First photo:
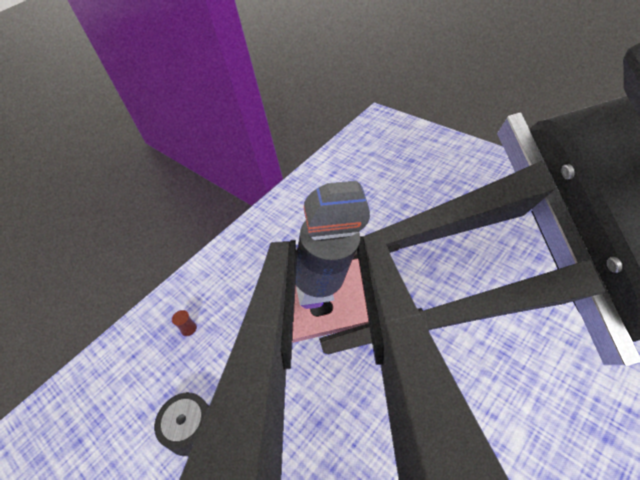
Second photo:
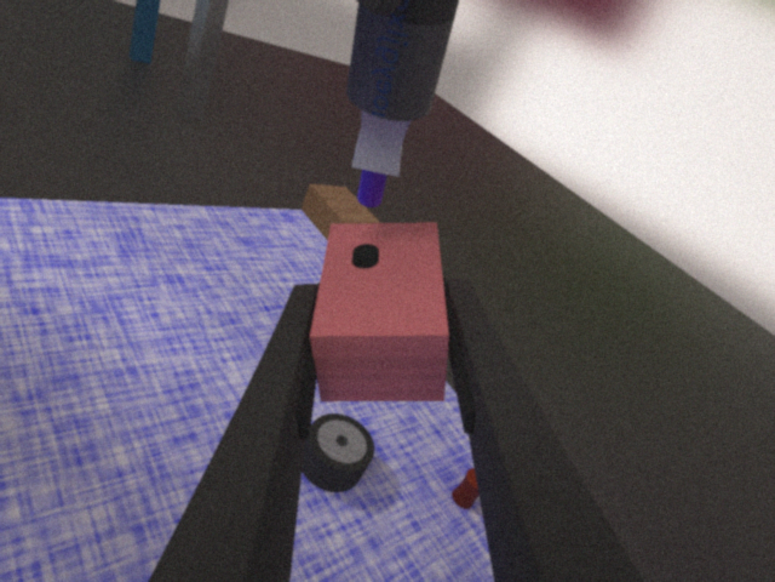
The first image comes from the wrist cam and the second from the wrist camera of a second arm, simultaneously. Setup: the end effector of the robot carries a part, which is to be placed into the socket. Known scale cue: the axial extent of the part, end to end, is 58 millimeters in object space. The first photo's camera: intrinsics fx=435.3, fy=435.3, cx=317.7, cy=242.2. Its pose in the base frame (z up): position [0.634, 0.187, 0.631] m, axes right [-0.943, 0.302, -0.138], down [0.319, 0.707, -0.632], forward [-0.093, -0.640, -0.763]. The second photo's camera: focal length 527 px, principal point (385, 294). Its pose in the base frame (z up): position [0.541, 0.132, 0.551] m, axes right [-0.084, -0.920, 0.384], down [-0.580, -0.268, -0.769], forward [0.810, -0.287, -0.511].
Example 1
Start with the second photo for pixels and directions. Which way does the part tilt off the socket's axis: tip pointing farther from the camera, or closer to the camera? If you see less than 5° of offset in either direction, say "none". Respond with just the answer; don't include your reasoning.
Farther
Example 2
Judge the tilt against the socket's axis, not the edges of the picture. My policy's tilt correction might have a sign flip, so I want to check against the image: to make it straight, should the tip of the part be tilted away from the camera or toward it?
The tip should be tilted toward the camera.
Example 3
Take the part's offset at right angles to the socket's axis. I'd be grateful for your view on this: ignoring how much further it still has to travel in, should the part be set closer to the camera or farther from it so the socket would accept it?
closer
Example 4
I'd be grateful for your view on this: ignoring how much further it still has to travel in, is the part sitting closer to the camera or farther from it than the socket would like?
farther
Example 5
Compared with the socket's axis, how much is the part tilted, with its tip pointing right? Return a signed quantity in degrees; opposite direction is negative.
-12
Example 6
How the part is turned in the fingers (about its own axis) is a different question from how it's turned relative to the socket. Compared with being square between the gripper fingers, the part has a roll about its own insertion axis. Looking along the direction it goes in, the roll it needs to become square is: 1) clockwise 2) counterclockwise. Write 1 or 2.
1
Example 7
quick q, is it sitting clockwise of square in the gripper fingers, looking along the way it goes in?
no
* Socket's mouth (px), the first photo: (321, 308)
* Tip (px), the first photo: (311, 302)
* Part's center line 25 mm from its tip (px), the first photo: (321, 264)
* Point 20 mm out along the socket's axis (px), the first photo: (326, 297)
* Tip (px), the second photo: (370, 195)
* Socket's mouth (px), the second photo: (365, 255)
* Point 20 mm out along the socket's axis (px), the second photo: (359, 156)
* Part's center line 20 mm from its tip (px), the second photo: (390, 90)
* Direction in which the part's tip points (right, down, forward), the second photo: [-0.18, 0.68, 0.71]
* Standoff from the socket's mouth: 10.8 mm
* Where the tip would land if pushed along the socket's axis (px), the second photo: (372, 244)
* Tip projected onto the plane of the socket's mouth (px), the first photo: (310, 307)
